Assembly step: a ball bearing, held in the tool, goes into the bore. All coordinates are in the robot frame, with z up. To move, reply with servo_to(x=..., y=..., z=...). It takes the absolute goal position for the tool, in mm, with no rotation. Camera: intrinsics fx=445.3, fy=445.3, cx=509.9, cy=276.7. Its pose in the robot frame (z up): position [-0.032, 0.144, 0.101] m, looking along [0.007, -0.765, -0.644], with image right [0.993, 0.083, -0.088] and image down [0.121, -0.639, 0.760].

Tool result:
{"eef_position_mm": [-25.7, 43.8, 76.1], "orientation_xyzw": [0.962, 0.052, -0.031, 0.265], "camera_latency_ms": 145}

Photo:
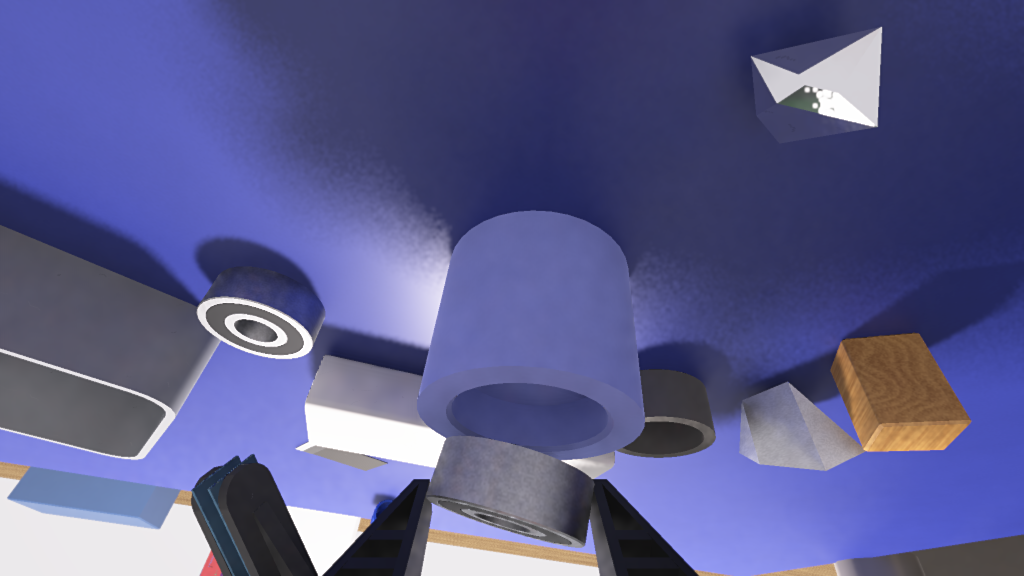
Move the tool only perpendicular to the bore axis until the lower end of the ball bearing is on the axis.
servo_to(x=-24.5, y=50.1, z=76.1)
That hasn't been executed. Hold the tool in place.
servo_to(x=-25.7, y=43.8, z=76.1)
